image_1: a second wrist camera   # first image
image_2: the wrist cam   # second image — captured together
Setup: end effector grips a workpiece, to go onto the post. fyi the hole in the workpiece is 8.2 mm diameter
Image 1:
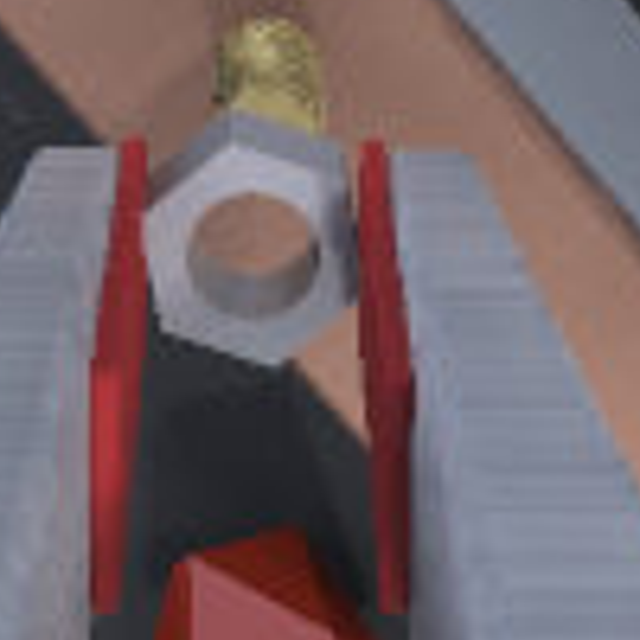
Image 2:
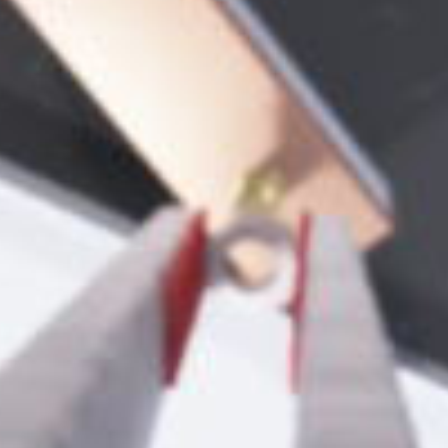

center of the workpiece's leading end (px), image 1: (253, 213)
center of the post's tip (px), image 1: (268, 145)
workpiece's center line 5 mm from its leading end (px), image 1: (252, 244)
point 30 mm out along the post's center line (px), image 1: (270, 331)
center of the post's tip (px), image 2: (254, 216)
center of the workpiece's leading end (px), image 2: (254, 253)
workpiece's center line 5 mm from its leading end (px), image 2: (251, 265)
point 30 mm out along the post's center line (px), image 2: (238, 284)
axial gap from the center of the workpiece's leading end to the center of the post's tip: 0.015 m
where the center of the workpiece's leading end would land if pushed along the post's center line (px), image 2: (260, 222)
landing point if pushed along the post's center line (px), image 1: (253, 131)
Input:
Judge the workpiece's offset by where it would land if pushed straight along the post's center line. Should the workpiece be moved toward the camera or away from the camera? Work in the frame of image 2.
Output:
toward the camera
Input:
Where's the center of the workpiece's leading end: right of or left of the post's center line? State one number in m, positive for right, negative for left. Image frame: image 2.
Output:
0.001
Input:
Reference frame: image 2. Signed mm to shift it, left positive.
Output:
1 mm
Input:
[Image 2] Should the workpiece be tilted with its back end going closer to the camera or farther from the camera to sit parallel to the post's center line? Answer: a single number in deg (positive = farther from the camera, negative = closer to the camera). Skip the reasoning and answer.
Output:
0
